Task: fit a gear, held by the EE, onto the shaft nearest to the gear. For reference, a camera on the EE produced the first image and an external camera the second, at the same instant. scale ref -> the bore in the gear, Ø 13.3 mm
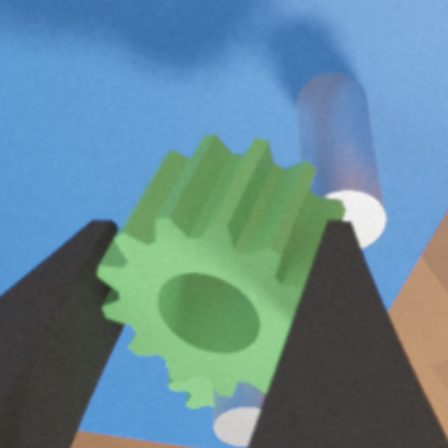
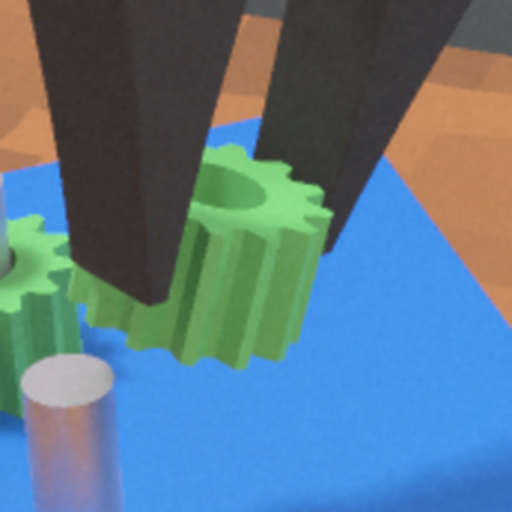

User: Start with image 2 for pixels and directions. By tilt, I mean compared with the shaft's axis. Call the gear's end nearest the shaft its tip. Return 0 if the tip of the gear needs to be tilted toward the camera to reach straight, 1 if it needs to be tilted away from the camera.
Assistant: 1
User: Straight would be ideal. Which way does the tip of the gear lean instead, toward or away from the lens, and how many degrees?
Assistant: Toward the lens, 8°
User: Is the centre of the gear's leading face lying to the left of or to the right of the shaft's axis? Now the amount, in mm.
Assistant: Right, 15.0 mm
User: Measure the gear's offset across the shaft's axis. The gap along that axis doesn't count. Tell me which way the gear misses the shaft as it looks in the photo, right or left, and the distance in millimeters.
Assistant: Right, 15.0 millimeters
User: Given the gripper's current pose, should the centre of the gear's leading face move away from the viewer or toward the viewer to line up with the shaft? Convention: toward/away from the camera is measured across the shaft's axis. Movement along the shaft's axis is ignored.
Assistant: Toward
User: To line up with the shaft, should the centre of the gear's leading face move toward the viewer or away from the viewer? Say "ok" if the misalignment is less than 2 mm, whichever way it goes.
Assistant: Toward
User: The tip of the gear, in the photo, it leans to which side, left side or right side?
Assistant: left
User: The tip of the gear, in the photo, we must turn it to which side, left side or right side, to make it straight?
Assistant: right
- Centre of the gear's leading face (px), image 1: [246, 226]
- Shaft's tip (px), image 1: [345, 222]
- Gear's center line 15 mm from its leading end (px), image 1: [213, 303]
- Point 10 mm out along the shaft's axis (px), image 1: [351, 272]
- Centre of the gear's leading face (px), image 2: [183, 313]
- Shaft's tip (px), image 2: [67, 380]
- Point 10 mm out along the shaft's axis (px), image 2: [61, 311]
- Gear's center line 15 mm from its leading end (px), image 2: [210, 200]
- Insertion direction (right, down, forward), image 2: [0.06, 0.70, 0.71]
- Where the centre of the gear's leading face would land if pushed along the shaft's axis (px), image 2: [185, 357]
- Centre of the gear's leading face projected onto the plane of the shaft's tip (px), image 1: [246, 194]
